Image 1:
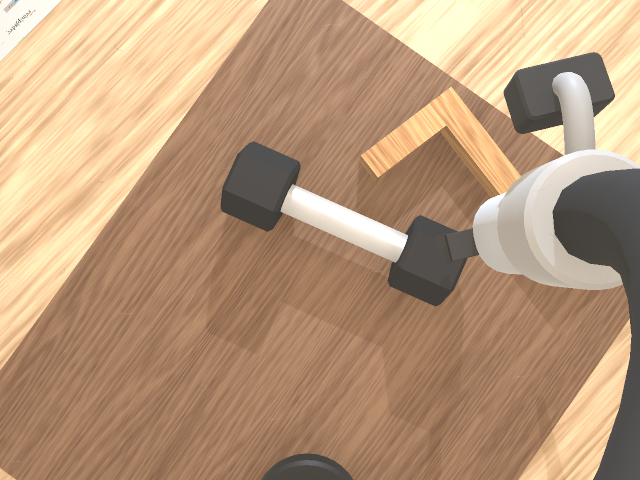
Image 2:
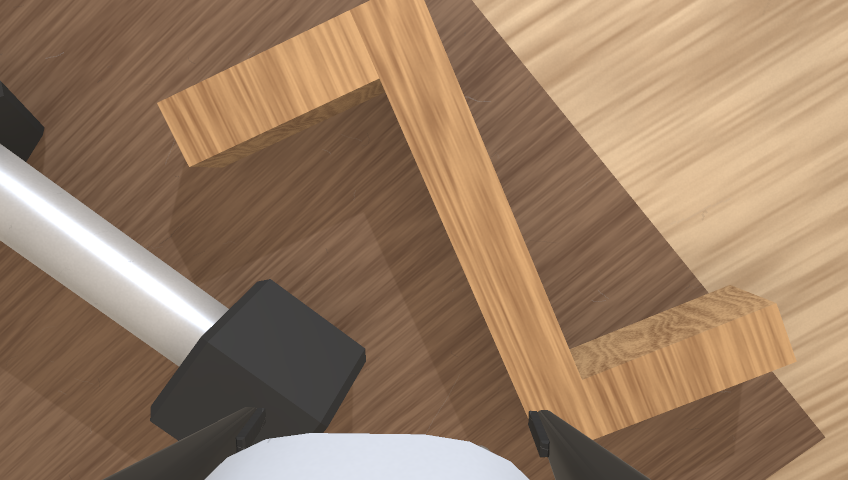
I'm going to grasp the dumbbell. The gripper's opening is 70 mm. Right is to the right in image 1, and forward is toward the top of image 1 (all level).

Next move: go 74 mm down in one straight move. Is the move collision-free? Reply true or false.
false
